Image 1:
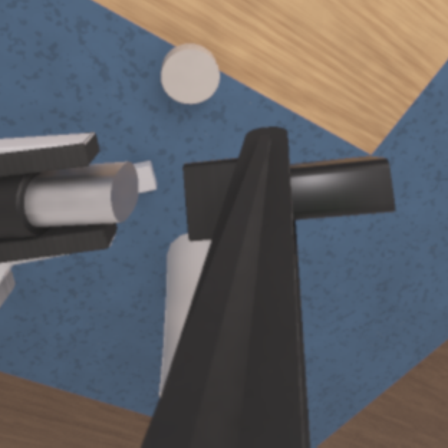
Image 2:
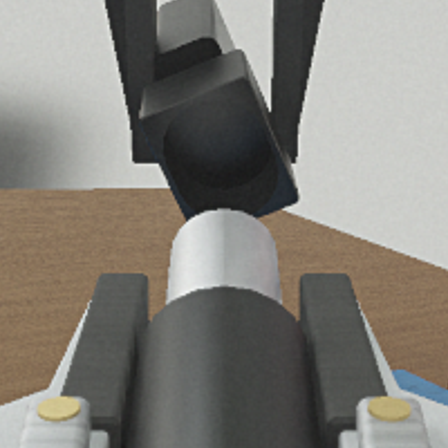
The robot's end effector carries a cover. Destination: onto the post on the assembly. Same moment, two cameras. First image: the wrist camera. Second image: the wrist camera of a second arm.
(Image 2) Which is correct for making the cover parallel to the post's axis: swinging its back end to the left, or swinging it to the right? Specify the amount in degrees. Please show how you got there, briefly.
Leading end at (221, 161)
50 mm back along its center line: (212, 72)
If it were straight, that would be at (221, 73)
The difference has a component of 8.8 px to the left
At about 4.5 px/mm, that's 8.8 / 4.5 = 2.0 mm
Its back end leans asin(2.0 / 50) = 2° that way, so its leading end points to the right
So: right, 2°

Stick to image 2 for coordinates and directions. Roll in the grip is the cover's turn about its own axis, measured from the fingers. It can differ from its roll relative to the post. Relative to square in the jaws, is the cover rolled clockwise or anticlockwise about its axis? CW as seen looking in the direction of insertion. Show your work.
Across its leading end, its midline runs from (167, 183) to (275, 140)
Square in the fingers, that would run from (162, 162) to (279, 160)
So it's rolled about 23° clockwise
So: clockwise

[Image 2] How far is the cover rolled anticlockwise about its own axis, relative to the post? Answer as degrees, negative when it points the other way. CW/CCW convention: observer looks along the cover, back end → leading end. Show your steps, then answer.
Across its leading end, its midline runs from (167, 183) to (275, 140)
Matched to the post, that would run from (162, 162) to (279, 160)
So it's rolled about 23° clockwise
So: -23

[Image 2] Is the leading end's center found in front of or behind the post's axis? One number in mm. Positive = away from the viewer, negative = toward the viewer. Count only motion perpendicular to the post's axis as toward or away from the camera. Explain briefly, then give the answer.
Image 2: leading end at (221, 161), post at (223, 272)
Image 1: leading end at (198, 197), post at (125, 191)
Let g be the gap along the axis, d the offset away from image 2's camera, and s the offset to the right in image 2
s ≈ -0.5 mm
In image 2 it looks 19.5 mm out along the axis: 0.49 g - 0.87 d = 19.5
In image 1 it looks 20.5 mm out along the axis: 0.92 g + 0.36 d + 0.18 s = 20.5
Solving: g = 25.5 mm, d = -8.0 mm
So: -8.0

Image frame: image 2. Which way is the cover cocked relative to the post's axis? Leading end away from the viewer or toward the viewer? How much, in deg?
0°

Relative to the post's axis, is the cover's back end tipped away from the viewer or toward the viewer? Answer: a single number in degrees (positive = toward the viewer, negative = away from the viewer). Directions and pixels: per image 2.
0
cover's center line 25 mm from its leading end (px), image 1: (281, 189)
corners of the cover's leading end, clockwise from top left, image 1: (181, 163), (206, 160), (211, 224), (188, 243)
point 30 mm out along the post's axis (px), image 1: (217, 185)
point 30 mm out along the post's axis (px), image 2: (223, 192)
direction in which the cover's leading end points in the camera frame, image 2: [0.04, 0.39, -0.92]
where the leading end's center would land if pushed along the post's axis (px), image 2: (220, 227)
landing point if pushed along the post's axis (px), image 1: (115, 202)

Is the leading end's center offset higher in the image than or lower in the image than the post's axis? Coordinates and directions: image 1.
lower
